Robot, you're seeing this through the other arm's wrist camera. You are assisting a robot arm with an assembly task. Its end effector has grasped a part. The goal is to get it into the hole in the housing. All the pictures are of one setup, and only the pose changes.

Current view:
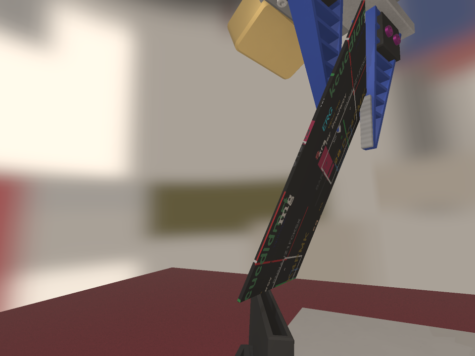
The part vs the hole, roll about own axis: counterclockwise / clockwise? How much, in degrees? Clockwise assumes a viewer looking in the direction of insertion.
clockwise, 29°
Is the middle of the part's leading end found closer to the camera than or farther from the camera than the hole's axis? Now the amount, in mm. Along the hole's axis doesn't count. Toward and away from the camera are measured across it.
farther, 3.8 mm
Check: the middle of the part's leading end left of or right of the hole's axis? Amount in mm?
right, 2.8 mm
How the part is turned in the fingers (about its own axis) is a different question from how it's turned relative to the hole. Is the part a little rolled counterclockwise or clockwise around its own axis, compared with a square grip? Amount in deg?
counterclockwise, 24°
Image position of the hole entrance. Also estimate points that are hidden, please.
(265, 295)
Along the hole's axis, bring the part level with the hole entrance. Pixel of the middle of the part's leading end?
(274, 292)

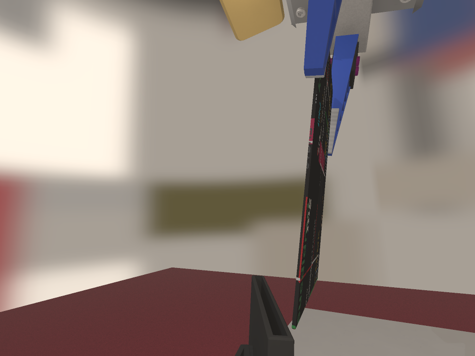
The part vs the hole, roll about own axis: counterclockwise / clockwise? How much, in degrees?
clockwise, 23°
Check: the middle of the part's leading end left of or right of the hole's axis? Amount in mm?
right, 13.9 mm
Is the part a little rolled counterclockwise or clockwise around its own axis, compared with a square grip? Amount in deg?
0°
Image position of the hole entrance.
(265, 295)
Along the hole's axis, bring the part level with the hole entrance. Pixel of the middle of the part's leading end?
(308, 298)

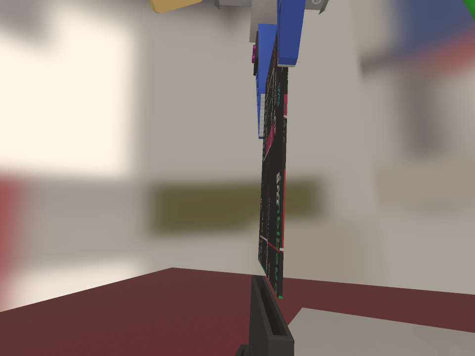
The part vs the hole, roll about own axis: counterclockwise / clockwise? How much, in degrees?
0°
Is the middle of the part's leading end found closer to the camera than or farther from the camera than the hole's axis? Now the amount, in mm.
0.0 mm
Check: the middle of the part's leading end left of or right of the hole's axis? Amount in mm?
0.0 mm
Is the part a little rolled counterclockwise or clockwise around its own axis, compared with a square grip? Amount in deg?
0°
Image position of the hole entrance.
(265, 295)
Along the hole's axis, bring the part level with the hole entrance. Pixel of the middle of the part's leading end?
(265, 295)

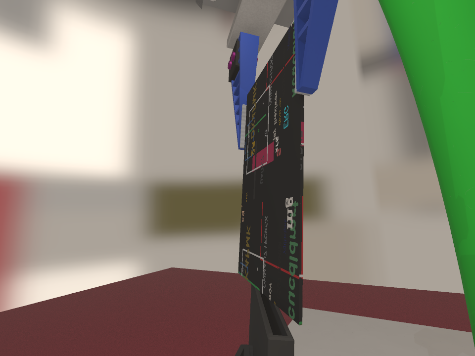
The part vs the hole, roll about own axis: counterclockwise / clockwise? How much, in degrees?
counterclockwise, 15°
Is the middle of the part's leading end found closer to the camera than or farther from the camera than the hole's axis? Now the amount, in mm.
farther, 1.7 mm
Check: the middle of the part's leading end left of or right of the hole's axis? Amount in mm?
left, 1.8 mm
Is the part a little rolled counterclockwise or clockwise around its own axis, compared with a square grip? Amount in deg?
0°
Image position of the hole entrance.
(265, 295)
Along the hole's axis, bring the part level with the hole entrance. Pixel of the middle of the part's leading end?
(260, 293)

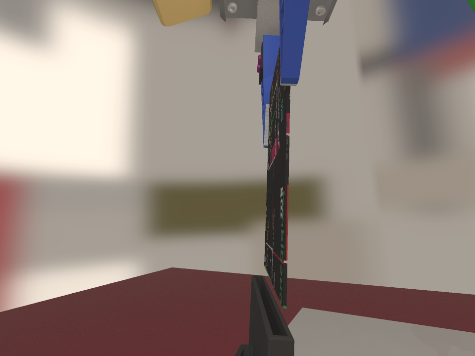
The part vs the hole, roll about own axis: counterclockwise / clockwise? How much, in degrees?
clockwise, 2°
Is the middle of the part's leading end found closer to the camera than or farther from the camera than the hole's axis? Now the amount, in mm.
farther, 4.3 mm
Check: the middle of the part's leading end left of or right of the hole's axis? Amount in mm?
right, 2.0 mm
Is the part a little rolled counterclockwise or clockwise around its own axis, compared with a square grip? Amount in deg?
0°
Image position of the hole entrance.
(265, 295)
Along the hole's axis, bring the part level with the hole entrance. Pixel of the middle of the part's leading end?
(271, 292)
